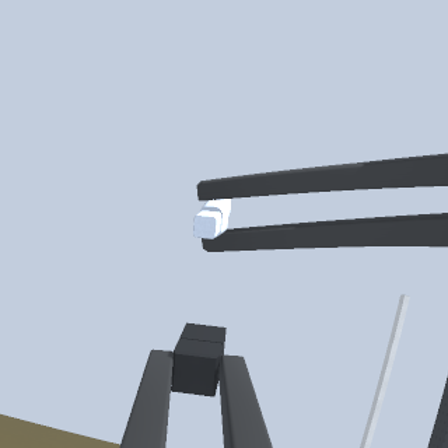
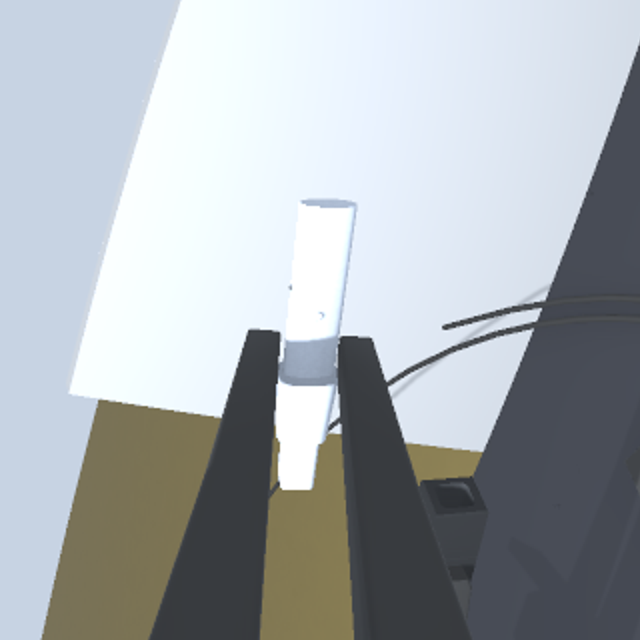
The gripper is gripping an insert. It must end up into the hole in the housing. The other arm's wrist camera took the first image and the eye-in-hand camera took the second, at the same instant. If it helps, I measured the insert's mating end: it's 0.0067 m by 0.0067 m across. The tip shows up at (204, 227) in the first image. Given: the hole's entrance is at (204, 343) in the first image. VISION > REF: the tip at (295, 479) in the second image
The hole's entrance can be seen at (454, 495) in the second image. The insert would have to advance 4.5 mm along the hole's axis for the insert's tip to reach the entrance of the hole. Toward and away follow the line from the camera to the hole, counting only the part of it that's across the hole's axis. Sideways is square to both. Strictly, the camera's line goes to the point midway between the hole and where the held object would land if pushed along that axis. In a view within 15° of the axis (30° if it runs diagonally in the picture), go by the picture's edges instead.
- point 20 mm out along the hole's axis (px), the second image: (470, 421)
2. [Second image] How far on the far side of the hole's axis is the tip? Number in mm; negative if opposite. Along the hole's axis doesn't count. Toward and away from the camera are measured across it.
-7.3
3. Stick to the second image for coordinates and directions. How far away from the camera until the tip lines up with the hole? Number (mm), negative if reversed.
7.3
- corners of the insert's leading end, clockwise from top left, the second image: (276, 469), (308, 468), (313, 490), (281, 491)
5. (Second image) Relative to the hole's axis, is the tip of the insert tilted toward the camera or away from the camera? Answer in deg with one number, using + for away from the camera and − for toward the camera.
0.5
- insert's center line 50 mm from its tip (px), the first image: (223, 209)
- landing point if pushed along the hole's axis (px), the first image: (202, 229)
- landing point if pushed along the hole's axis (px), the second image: (294, 495)
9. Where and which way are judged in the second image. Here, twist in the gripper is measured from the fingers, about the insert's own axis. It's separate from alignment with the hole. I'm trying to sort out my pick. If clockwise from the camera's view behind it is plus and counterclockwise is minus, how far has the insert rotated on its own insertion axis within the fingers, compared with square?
-9.6°
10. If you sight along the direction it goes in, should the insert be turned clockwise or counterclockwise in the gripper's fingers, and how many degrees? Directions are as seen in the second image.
Clockwise, 9.6 degrees
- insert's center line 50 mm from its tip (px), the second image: (321, 265)
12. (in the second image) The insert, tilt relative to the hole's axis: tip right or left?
left
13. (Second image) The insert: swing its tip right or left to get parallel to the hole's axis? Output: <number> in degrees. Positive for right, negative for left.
2.1
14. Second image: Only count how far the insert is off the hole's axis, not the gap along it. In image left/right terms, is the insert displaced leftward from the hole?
Yes
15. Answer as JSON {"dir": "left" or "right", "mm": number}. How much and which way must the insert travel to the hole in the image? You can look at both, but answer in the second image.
{"dir": "right", "mm": 33.4}
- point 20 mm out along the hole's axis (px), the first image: (212, 322)
